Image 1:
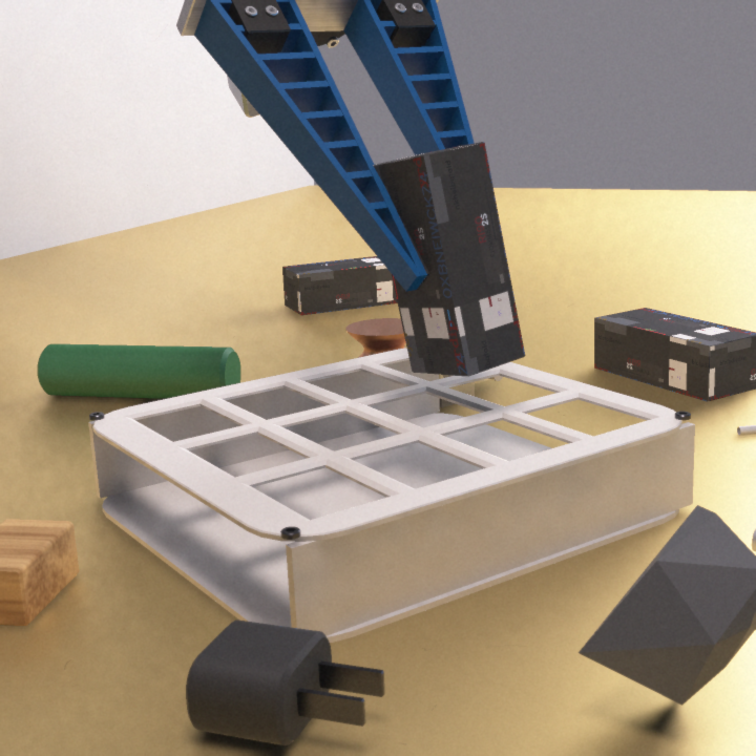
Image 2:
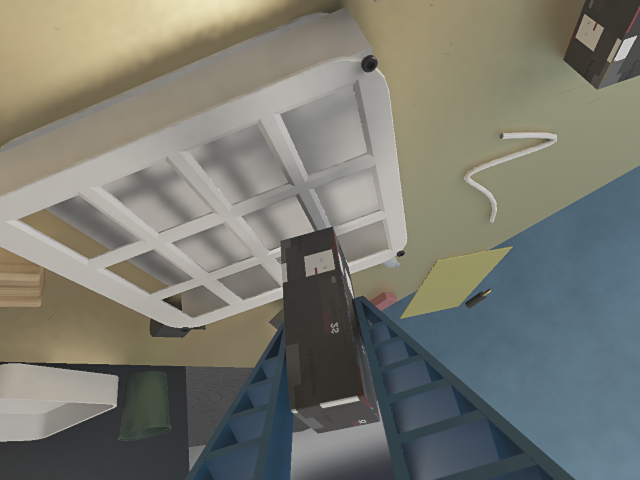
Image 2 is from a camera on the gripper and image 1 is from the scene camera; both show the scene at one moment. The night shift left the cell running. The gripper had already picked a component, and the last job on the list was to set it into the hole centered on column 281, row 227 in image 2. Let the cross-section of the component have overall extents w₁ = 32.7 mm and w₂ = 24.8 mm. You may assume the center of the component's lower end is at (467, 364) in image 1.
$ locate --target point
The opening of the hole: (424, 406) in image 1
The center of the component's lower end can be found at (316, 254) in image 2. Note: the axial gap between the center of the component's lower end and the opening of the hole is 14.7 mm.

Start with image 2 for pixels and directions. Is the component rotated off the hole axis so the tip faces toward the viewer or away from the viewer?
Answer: Away

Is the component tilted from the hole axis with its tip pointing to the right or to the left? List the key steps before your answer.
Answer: Tip at (316, 254)
50 mm back along its center line: (330, 354)
If it were straight, that would be at (345, 357)
The difference has a component of 14.7 px to the left
At about 2.53 px/mm, that's 14.7 / 2.53 = 5.8 mm
Its tail end leans asin(5.8 / 50) = 7° that way, so its tip points to the right
Final answer: Right

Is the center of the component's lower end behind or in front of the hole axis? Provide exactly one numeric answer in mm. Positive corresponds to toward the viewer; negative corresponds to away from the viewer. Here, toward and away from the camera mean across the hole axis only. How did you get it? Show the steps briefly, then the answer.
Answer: Image 2: tip at (316, 254), hole at (281, 227)
Image 1: tip at (467, 364), hole at (424, 406)
Let g be the gap along the axis, d the offset away from image 2's camera, and s the offset to the right in image 2
s ≈ 13.0 mm
In image 2 it looks 16.3 mm out along the axis: 0.81 g + 0.58 d - 0.03 s = 16.3
In image 1 it looks 13.6 mm out along the axis: 0.96 g - 0.26 d + 0.13 s = 13.6
Solving: g = 14.7 mm, d = 8.3 mm
Final answer: -8.3

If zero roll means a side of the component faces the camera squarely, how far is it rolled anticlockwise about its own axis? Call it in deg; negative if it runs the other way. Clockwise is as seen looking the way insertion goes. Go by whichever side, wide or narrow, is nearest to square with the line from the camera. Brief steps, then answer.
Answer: Across its tip, its midline runs from (292, 260) to (341, 247)
Square to the camera, that would run from (290, 257) to (341, 250)
So it's rolled about 11° anticlockwise
Final answer: 11

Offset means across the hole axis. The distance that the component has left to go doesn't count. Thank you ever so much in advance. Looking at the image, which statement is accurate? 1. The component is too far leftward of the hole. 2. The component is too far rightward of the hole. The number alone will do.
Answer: 2

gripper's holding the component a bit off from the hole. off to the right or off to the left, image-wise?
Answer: to the right

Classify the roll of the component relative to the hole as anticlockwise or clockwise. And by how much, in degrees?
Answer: Clockwise, 1°
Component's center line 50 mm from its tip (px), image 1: (438, 221)
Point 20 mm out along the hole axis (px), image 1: (422, 350)
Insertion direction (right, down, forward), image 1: [0.04, 0.96, 0.27]
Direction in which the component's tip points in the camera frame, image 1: [0.21, 0.96, 0.19]
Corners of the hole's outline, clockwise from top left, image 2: (240, 218), (295, 197), (316, 235), (269, 252)
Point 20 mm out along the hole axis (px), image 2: (289, 262)
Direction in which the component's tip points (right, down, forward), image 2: [-0.11, -0.73, 0.67]
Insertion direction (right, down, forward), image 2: [-0.24, -0.80, 0.56]
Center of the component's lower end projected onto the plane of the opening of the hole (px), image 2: (309, 229)
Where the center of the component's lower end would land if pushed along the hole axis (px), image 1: (468, 405)
